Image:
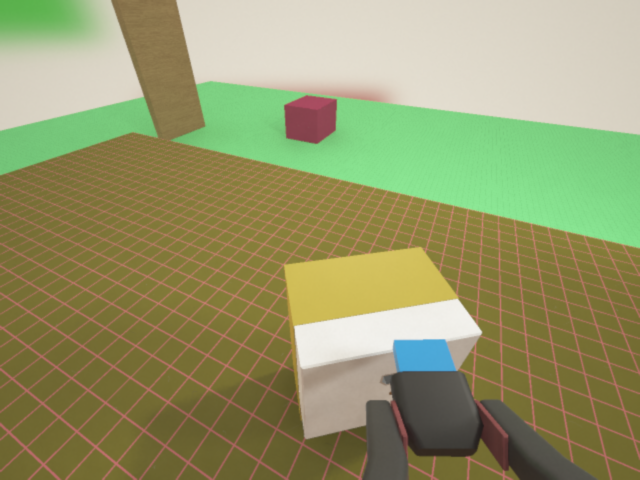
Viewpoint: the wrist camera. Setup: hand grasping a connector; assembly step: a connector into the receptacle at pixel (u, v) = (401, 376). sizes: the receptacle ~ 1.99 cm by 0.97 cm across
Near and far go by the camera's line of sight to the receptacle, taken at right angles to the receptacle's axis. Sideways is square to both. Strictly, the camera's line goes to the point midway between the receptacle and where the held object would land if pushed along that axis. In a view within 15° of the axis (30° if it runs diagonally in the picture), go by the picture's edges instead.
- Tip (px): (417, 345)
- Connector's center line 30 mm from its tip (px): (440, 433)
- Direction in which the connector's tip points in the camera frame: [0.02, -0.63, 0.77]
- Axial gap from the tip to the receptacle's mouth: 4.2 mm
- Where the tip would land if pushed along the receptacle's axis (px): (412, 336)
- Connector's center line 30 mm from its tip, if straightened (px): (461, 431)
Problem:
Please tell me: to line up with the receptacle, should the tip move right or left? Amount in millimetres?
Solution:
Left, 12.1 mm
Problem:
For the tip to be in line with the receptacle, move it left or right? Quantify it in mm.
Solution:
Left, 12.1 mm
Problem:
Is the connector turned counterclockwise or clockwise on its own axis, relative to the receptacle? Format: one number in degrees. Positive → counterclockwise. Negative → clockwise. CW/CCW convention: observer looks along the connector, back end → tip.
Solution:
4
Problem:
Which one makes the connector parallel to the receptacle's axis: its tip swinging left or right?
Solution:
Left
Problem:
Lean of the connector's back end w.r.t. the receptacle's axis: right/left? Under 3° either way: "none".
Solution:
Left
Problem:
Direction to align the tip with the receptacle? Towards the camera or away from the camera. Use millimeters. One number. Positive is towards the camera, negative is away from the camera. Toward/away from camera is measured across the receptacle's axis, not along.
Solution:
-34.1
